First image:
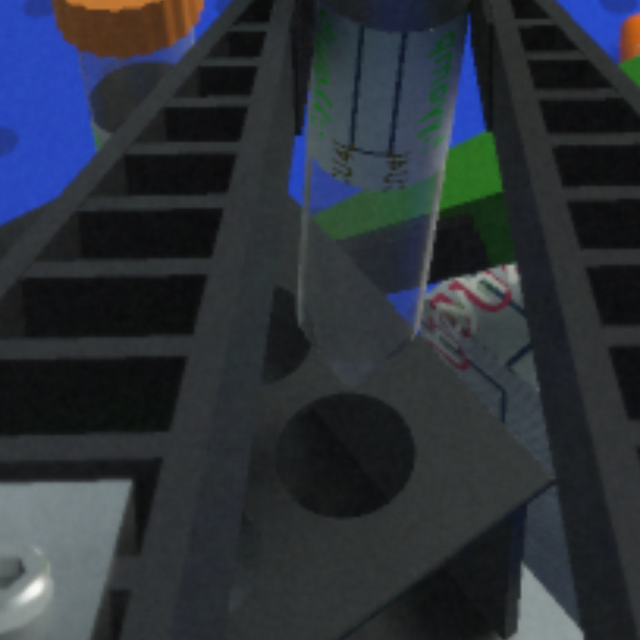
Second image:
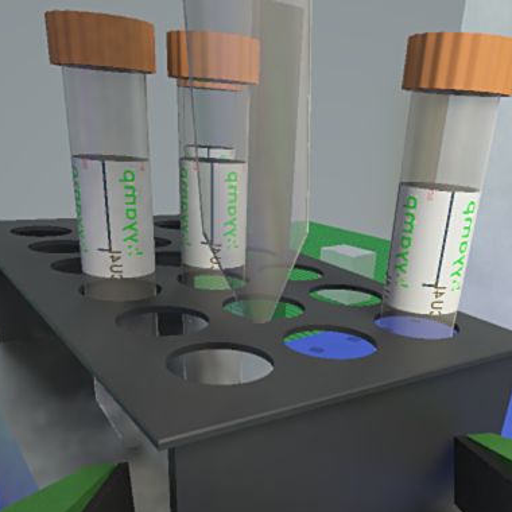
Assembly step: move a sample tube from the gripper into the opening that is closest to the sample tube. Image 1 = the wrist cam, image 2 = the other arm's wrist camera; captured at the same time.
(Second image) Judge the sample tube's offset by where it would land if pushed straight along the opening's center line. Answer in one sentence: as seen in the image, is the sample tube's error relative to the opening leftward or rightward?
Its error is rightward.
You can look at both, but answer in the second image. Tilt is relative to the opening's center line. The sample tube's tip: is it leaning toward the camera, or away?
away
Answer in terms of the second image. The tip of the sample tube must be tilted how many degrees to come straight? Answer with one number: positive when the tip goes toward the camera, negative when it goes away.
+5°
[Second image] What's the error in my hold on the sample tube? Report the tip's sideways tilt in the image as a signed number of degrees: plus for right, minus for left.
4°
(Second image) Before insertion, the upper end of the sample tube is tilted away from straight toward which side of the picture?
Left
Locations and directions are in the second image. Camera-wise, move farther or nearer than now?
Farther
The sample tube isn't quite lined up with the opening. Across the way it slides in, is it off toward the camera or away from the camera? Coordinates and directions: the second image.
toward
